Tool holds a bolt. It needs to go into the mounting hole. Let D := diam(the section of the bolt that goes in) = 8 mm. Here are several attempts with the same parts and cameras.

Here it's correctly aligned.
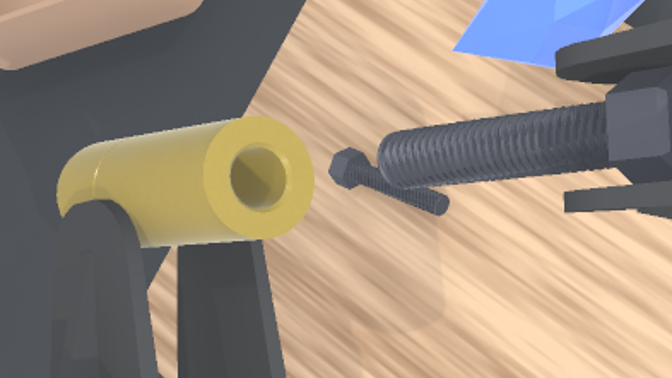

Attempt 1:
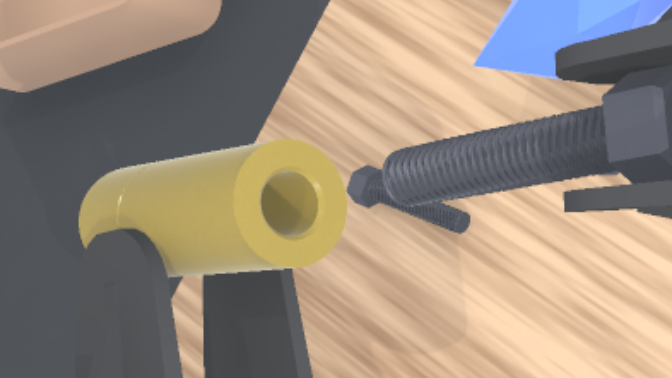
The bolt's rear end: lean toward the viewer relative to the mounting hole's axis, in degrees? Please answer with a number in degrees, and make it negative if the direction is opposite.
1
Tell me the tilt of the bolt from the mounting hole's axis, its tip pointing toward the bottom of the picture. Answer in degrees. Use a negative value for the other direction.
2
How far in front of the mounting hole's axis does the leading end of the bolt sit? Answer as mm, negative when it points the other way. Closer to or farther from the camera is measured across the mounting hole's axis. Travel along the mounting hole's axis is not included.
-3

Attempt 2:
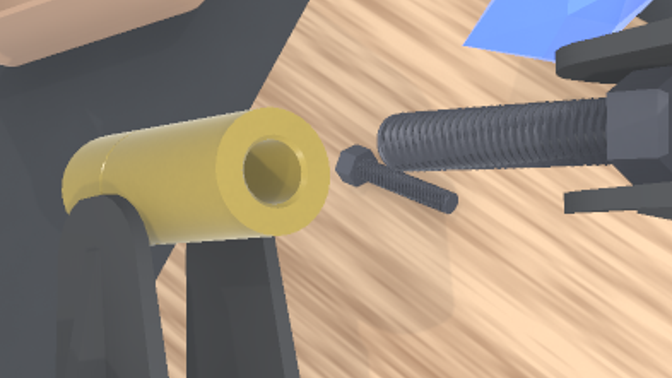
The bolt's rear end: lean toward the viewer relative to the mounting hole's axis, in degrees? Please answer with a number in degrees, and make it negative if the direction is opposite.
1
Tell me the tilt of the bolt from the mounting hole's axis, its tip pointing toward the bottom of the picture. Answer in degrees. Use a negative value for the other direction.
-3
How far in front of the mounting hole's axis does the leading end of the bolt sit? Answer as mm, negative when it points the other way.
-3

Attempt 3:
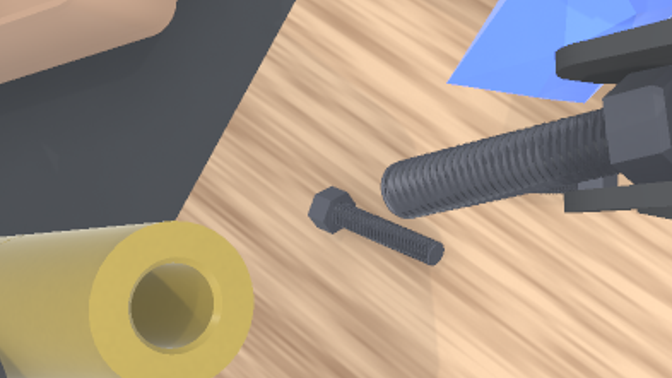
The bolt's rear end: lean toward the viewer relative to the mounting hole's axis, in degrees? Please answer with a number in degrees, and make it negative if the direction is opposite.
0
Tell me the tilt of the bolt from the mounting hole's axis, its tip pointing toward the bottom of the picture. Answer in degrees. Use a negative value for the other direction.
5
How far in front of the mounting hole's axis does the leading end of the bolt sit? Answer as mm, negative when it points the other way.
-30

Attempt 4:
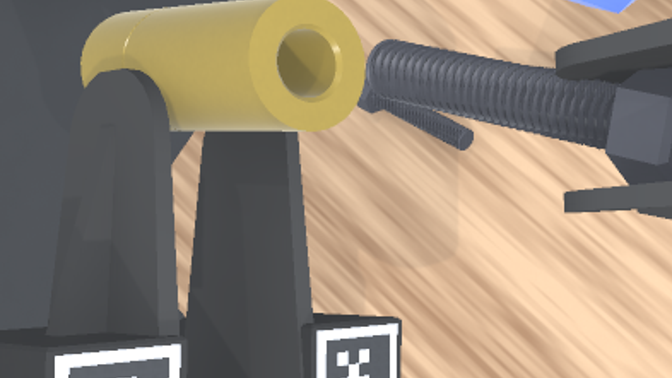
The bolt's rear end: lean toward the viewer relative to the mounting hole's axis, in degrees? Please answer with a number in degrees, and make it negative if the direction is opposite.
-3
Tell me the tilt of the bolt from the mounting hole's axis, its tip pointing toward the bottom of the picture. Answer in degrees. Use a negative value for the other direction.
-11
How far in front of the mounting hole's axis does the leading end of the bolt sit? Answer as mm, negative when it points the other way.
-3

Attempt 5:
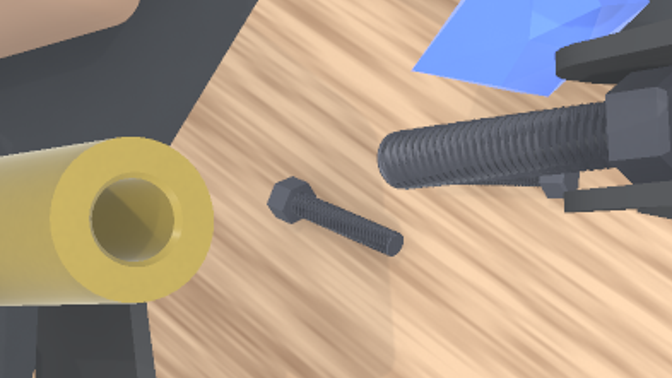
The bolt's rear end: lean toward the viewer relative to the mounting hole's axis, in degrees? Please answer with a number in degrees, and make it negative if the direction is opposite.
2
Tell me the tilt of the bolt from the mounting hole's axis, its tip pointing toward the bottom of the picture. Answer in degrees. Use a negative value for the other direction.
0
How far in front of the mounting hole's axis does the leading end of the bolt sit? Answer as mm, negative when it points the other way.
-31

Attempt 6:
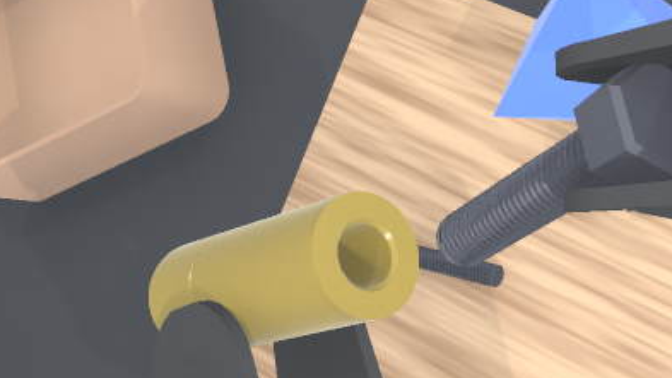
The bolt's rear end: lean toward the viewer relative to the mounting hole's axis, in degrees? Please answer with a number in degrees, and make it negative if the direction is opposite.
14
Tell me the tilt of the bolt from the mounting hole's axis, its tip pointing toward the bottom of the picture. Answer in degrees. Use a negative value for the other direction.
10
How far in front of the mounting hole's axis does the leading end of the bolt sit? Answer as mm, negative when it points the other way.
-5

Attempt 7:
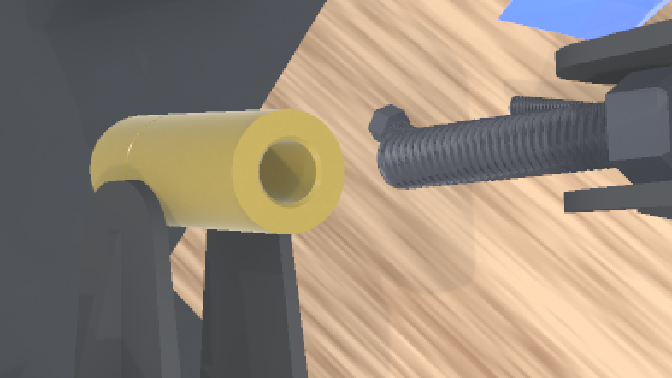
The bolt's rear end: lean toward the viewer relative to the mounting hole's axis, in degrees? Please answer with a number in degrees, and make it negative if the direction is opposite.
-2
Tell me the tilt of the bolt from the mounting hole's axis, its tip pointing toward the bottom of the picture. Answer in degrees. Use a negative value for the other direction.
5
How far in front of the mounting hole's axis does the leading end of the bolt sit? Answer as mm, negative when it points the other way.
0
